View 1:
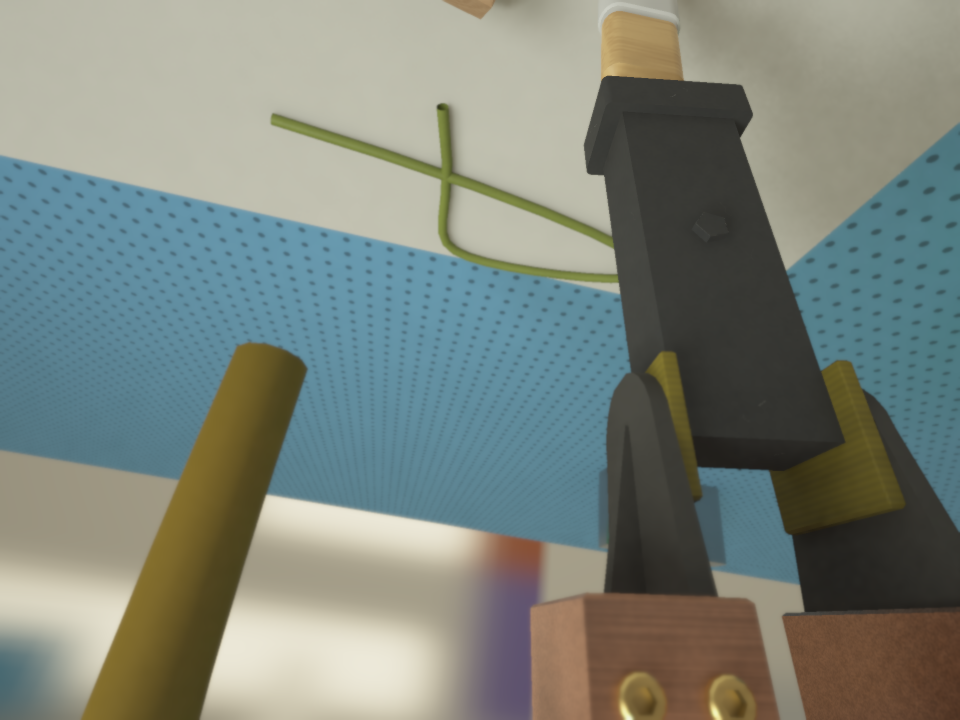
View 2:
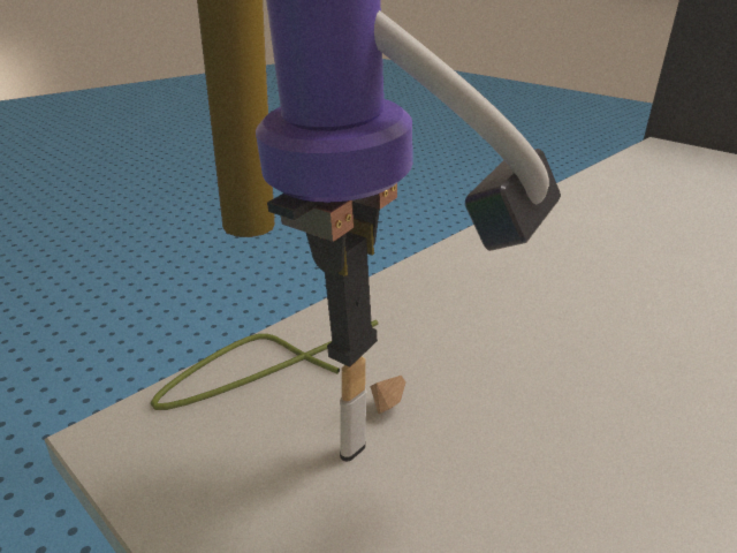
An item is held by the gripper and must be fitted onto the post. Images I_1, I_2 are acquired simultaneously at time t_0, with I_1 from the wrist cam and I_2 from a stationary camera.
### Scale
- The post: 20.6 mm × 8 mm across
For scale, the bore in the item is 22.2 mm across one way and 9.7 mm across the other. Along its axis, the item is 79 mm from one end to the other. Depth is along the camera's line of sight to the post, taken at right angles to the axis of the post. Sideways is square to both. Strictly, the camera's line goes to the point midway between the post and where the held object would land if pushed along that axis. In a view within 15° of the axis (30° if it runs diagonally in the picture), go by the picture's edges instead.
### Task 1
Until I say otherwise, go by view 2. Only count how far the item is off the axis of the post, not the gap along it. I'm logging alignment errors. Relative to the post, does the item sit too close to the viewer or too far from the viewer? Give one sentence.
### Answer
It sits too close to the viewer.

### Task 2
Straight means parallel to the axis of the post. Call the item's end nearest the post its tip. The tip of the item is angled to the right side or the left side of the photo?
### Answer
It is angled to the right side.

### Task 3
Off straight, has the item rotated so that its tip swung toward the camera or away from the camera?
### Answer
Away from the camera

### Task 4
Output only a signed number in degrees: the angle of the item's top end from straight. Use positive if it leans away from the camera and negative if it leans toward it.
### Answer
-4.2

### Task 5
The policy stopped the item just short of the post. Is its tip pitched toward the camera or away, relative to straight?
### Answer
Its tip is pitched away from the camera.

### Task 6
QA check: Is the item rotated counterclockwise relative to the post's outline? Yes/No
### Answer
Yes

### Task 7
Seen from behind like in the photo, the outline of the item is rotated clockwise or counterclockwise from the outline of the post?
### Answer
counterclockwise

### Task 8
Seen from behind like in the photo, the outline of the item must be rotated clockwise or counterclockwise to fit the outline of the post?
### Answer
clockwise
